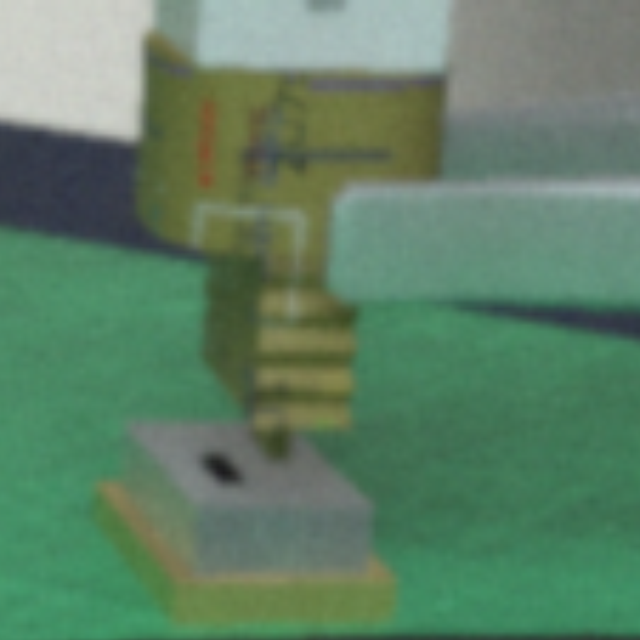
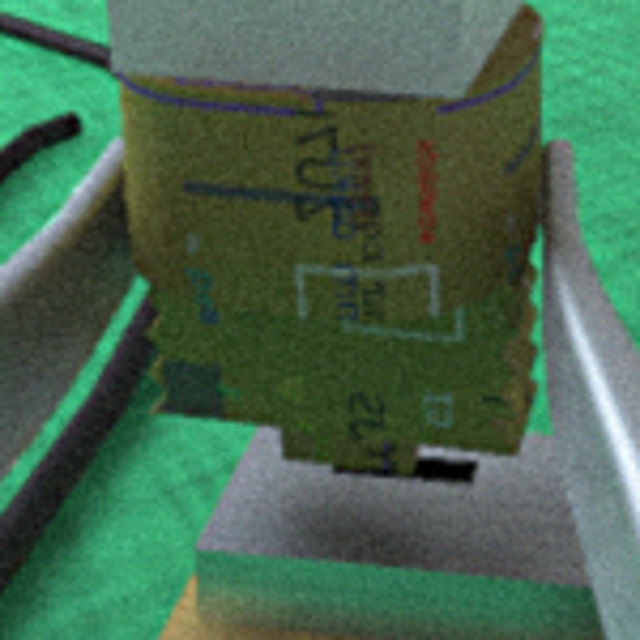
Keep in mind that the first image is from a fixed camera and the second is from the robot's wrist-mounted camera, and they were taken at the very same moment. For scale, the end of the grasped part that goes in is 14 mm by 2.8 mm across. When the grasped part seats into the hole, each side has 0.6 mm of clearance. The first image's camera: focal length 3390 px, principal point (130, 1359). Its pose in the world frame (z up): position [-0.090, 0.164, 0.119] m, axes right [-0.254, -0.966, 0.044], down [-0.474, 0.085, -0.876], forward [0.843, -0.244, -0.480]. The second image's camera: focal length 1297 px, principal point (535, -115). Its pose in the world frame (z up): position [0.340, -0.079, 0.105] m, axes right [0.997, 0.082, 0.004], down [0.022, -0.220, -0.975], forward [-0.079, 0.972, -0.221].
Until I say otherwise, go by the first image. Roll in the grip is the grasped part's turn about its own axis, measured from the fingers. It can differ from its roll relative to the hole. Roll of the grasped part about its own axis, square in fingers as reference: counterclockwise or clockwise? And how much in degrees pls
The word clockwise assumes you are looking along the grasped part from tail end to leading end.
11 degrees clockwise
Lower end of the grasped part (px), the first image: (269, 447)
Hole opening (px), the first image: (221, 469)
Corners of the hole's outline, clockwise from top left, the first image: (192, 454), (223, 454), (252, 485), (220, 485)
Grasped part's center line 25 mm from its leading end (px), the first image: (282, 238)
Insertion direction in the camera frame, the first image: [-0.04, 0.88, 0.48]
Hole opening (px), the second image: (405, 466)
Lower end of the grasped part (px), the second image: (350, 459)
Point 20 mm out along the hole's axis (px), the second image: (402, 297)
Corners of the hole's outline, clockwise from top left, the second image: (341, 448), (479, 460), (473, 485), (330, 473)
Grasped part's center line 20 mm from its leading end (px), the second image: (345, 283)
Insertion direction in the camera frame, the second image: [0.00, 0.98, 0.22]
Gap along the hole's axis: 3.8 mm
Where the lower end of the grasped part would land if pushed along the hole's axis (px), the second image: (351, 492)
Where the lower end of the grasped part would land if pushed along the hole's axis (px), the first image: (267, 478)
